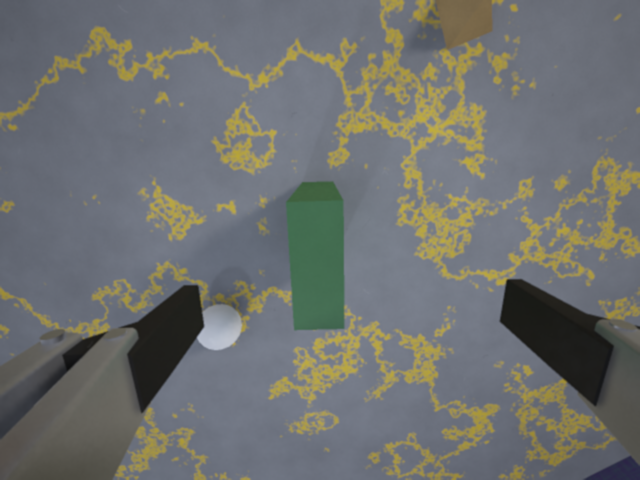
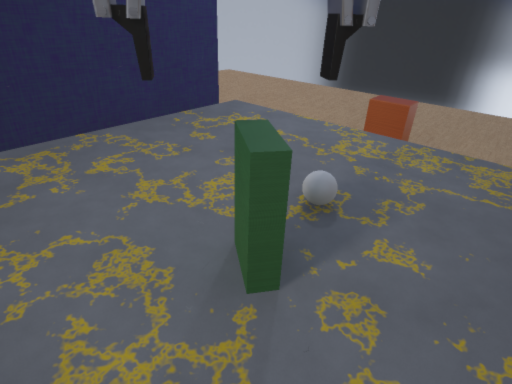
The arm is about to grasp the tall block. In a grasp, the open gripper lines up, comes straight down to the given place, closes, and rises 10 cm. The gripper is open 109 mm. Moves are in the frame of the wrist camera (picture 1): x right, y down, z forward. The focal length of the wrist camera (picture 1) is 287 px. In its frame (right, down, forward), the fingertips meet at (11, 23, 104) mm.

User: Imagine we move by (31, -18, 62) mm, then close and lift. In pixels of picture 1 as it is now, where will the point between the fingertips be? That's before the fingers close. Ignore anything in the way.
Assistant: (393, 249)

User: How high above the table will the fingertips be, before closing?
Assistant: 91 mm

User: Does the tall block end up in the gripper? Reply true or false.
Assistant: false

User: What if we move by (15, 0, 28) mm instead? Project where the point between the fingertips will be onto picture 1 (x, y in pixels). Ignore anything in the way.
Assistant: (376, 290)

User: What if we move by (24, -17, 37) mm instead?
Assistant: (392, 252)
